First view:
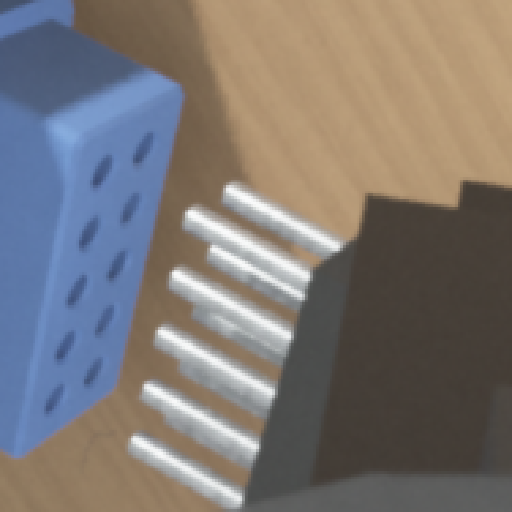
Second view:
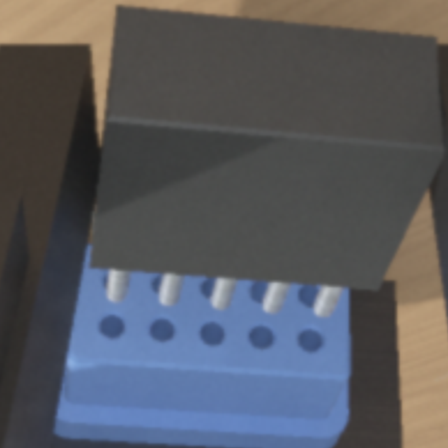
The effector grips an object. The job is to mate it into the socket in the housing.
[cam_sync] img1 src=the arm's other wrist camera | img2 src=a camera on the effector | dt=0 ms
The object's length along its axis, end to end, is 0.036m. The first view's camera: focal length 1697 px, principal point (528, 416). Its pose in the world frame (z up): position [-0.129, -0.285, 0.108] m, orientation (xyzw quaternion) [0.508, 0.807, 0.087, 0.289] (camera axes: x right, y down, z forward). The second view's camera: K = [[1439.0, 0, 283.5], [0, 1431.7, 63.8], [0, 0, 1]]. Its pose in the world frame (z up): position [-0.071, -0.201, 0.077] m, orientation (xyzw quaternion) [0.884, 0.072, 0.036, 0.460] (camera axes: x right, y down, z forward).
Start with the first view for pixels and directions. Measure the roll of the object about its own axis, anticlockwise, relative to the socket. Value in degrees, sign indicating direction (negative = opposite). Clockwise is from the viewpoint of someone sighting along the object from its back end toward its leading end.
0
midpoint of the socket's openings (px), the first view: (100, 278)
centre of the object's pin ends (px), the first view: (181, 321)
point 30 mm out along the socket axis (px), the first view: (451, 471)
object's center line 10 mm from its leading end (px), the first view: (297, 385)
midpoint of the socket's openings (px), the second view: (213, 309)
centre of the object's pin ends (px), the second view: (222, 277)
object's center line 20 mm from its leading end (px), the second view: (250, 175)
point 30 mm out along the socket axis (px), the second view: (255, 160)
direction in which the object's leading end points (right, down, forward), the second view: [-0.16, 0.57, 0.81]
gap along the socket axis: 7.0 mm
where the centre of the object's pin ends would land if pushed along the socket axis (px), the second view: (213, 307)
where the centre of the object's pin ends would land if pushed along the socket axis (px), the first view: (102, 277)
